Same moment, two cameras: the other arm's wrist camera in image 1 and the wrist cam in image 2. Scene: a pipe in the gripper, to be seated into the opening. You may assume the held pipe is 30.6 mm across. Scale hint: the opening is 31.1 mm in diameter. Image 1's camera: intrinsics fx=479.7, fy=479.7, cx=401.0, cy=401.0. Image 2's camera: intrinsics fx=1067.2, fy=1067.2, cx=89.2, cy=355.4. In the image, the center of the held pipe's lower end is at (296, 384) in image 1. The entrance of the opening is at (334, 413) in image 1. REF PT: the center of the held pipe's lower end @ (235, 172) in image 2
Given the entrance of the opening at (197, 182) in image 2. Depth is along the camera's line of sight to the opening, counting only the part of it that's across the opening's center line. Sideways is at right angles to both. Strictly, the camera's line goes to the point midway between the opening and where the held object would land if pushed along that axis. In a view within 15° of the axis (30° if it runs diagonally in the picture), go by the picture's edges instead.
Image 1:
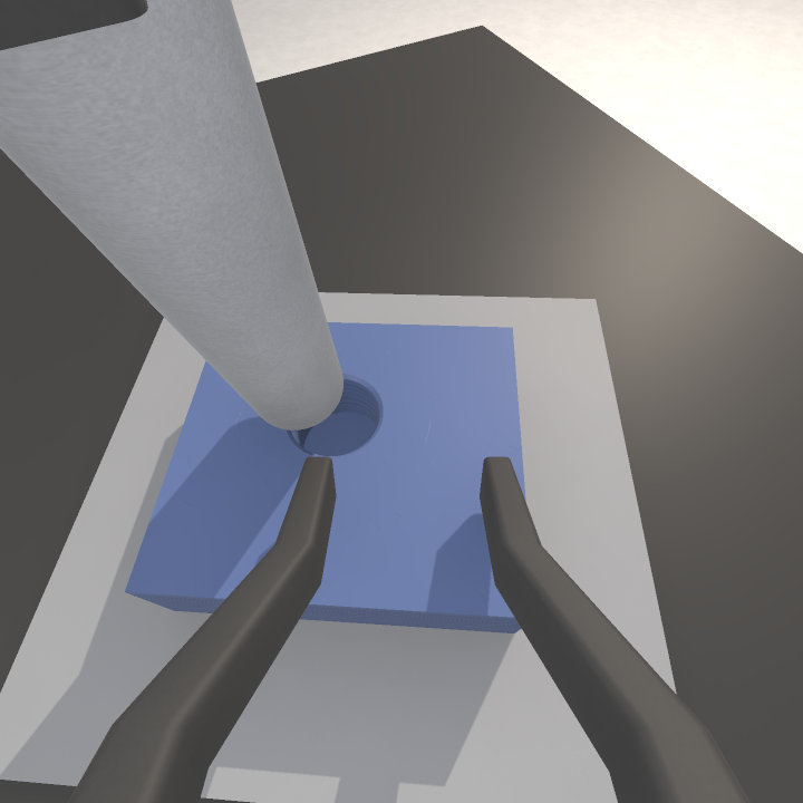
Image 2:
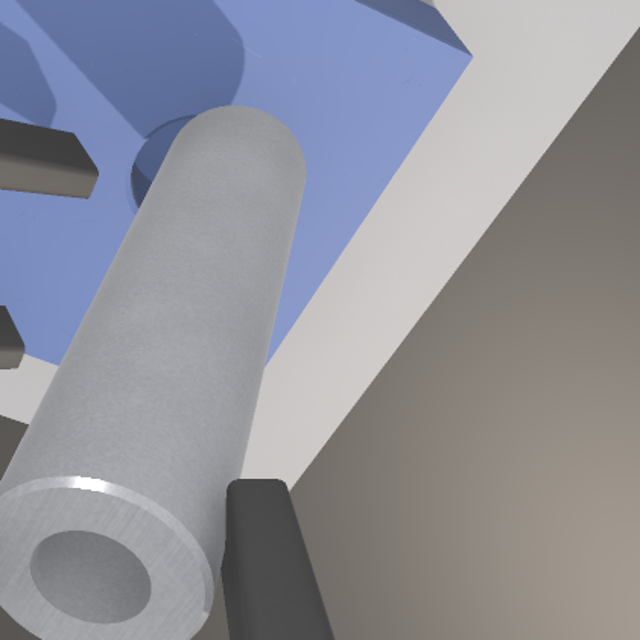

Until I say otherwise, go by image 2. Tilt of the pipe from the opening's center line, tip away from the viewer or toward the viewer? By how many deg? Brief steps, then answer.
Tip at (235, 172)
50 mm back along its center line: (196, 280)
If it were straight, that would be at (263, 296)
The difference has a component of 23.5 px toward the viewer
At about 4.6 px/mm, that's 23.5 / 4.6 = 5.1 mm
Its back end leans asin(5.1 / 50) = 6° that way, so its tip points away from the viewer
Answer: Away, 6°
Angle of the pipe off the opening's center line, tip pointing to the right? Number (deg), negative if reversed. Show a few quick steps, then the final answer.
Tip at (235, 172)
50 mm back along its center line: (196, 280)
If it were straight, that would be at (263, 296)
The difference has a component of 62.2 px to the left
At about 5.55 px/mm, that's 62.2 / 5.55 = 11.2 mm
Its back end leans asin(11.2 / 50) = 13° that way, so its tip points to the right
Answer: 13
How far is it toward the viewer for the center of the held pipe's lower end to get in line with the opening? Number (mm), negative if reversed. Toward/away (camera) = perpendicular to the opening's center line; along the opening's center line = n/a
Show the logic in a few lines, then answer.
Image 2: tip at (235, 172), opening at (197, 182)
Image 1: tip at (296, 384), opening at (334, 413)
Let g be the gap along the axis, d the offset away from image 2's camera, and s the offset to the right in image 2
s ≈ 8.9 mm
In image 2 it looks -0.6 mm out along the axis: 0.46 g + 0.89 d - 0.03 s = -0.6
In image 1 it looks -9.0 mm across the axis (right is positive): 0.96 d - 0.26 s = -9.0
Solving: g = 12.8 mm, d = -7.0 mm
Answer: -7.0
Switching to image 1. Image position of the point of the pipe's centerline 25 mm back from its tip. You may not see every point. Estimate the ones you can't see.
(278, 353)
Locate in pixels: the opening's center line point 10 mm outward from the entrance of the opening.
(329, 397)
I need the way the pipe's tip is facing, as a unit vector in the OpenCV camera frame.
[-0.01, 0.31, 0.95]
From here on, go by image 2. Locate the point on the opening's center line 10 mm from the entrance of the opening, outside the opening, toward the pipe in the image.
(200, 202)
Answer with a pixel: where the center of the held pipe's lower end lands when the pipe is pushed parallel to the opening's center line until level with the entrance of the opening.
(230, 147)
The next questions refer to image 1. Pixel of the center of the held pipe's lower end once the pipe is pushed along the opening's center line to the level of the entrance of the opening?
(304, 405)
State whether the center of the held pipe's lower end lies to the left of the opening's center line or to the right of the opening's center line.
Left
